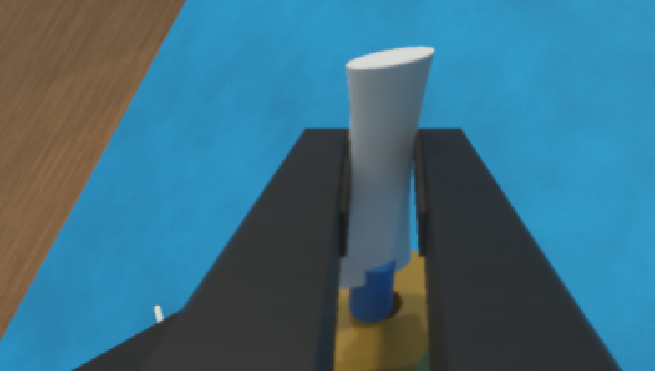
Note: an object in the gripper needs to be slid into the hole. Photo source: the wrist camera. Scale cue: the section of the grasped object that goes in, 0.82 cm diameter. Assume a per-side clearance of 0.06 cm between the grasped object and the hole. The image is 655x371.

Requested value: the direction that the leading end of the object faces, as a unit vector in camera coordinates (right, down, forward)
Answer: [-0.09, 0.92, 0.39]
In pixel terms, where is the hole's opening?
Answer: (378, 302)
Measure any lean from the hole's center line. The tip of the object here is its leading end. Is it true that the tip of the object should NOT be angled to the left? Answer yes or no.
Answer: yes
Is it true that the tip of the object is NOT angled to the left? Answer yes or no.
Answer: no
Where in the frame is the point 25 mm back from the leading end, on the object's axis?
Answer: (379, 194)
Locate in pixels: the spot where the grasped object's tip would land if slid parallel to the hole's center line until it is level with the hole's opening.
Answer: (369, 311)
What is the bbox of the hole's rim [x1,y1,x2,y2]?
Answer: [353, 286, 402, 319]
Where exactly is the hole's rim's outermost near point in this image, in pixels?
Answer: (377, 320)
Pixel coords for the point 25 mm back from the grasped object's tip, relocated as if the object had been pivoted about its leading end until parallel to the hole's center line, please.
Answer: (371, 195)
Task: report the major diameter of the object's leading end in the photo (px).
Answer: 41
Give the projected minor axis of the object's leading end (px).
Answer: 28
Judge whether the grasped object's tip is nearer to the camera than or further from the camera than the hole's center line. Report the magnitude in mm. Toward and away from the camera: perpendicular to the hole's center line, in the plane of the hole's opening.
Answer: 2.5 mm nearer
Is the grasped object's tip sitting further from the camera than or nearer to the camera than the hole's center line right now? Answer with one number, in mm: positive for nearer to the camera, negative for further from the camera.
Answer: 2.5
